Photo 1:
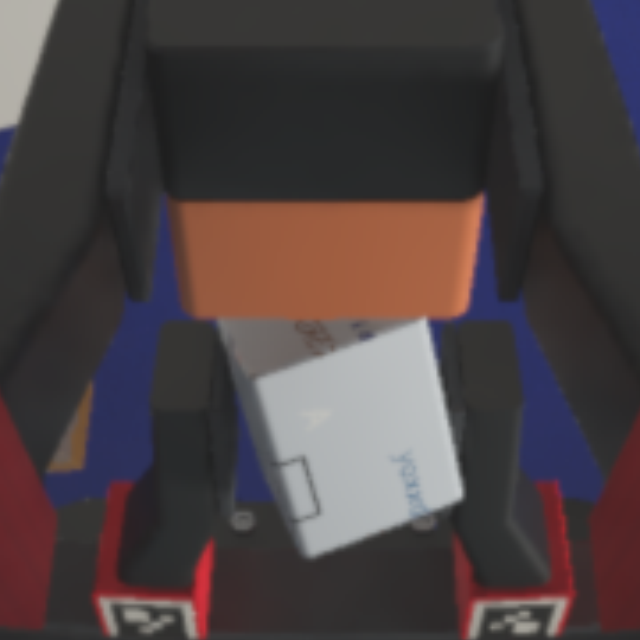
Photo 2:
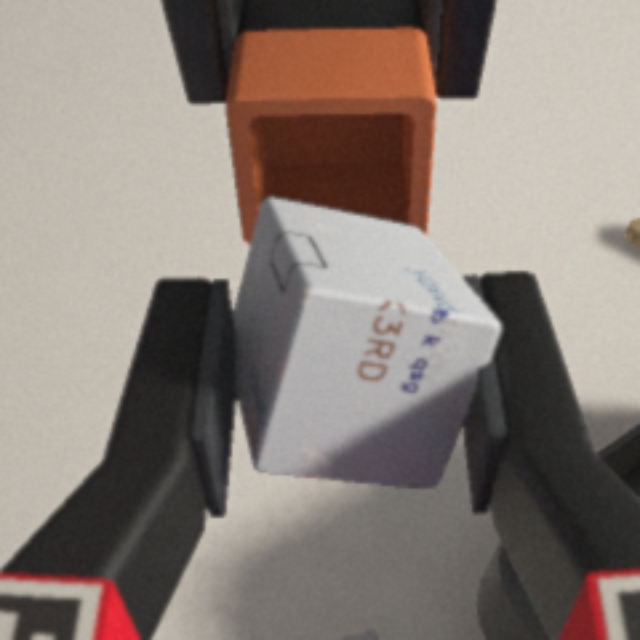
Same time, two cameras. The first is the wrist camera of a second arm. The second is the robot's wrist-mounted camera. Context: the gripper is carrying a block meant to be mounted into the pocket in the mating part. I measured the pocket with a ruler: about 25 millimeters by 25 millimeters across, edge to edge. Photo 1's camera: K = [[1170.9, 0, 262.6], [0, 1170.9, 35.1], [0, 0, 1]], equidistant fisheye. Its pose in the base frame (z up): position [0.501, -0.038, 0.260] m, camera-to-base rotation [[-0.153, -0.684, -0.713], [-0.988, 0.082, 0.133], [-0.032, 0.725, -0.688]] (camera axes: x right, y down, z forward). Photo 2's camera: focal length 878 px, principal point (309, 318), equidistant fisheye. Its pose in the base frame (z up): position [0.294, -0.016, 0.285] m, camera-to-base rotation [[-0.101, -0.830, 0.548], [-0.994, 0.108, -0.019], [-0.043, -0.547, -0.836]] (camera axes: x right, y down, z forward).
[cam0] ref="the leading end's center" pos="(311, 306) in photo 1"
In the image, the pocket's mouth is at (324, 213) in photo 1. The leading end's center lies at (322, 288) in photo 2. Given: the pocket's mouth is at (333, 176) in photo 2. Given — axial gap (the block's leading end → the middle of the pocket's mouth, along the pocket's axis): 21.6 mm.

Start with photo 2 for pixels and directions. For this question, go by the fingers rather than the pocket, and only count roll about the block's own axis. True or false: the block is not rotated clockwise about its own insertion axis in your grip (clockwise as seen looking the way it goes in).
False

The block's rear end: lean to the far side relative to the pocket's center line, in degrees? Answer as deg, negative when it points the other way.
-24

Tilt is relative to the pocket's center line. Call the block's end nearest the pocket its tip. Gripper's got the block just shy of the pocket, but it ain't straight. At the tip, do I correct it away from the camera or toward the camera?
Toward

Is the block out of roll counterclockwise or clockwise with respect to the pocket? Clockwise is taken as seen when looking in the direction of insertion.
clockwise

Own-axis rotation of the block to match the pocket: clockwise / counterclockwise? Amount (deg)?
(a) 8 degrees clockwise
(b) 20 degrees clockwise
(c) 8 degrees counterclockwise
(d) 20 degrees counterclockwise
d

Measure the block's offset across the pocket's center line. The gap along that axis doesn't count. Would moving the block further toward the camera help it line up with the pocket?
Yes

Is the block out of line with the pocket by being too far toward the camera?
No

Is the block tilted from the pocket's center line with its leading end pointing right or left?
left

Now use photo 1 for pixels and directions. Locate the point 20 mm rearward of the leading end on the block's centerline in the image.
(343, 425)

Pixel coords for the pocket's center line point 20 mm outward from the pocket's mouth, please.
(324, 314)

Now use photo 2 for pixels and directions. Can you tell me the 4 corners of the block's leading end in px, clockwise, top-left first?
(265, 199), (418, 230), (372, 368), (227, 345)

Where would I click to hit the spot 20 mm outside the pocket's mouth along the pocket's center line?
(333, 268)

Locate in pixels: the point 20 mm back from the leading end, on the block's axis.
(354, 353)

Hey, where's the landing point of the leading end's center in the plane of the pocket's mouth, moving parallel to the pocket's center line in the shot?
(323, 188)

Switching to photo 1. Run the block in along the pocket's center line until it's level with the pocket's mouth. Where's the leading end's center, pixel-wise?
(310, 197)
